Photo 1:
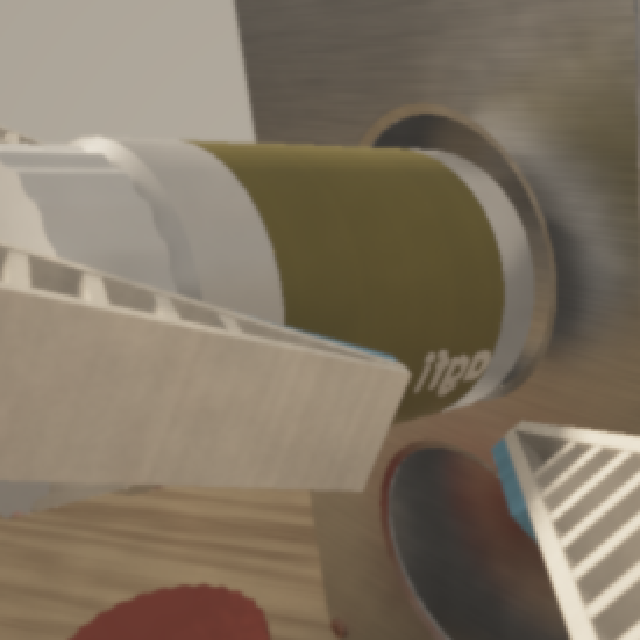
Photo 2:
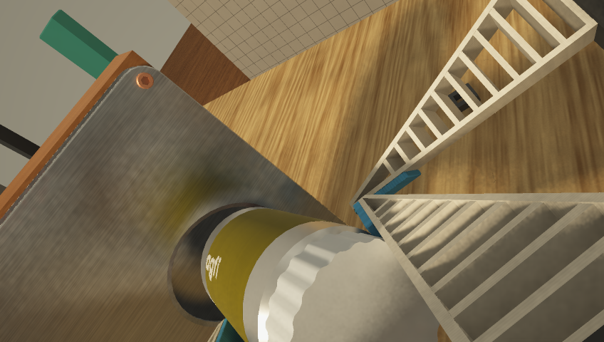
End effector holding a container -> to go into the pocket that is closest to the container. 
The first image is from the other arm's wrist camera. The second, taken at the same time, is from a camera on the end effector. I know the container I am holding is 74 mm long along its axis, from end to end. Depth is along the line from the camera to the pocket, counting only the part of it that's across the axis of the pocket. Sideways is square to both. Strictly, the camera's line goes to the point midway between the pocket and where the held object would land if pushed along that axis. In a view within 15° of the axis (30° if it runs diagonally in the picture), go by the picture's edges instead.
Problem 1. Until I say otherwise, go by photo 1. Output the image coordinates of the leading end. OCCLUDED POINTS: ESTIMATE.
(435, 280)
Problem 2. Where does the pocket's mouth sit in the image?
(438, 257)
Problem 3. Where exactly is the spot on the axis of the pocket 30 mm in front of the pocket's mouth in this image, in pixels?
(296, 306)
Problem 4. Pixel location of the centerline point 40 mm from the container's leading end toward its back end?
(238, 303)
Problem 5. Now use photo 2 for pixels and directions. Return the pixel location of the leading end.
(253, 260)
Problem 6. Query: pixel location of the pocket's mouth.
(234, 265)
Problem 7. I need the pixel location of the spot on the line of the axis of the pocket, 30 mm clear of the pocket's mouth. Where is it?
(269, 302)
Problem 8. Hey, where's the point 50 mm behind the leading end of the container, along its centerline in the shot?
(316, 298)
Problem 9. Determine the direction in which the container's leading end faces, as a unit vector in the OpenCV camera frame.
[-0.46, 0.01, 0.89]
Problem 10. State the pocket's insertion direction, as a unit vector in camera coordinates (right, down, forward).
[-0.54, -0.20, 0.81]
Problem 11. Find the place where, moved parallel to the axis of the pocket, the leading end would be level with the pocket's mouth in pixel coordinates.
(246, 253)
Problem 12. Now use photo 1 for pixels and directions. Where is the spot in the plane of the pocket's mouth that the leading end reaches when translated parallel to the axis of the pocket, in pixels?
(465, 269)
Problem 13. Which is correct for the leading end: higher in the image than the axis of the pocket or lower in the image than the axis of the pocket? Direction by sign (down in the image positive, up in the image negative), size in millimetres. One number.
3
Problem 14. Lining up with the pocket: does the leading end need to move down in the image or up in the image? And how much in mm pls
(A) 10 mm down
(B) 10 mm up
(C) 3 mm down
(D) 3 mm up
D
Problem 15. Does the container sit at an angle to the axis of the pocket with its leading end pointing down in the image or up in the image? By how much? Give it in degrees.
down, 9 degrees
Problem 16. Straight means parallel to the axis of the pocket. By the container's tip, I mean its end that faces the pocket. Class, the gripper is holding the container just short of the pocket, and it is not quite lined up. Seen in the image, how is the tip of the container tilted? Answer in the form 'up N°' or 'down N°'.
down 9°
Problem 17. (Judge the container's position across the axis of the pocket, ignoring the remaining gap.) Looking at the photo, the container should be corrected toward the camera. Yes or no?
No
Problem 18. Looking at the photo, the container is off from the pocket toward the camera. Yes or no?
Yes
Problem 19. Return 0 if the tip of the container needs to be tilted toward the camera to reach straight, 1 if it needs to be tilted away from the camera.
0
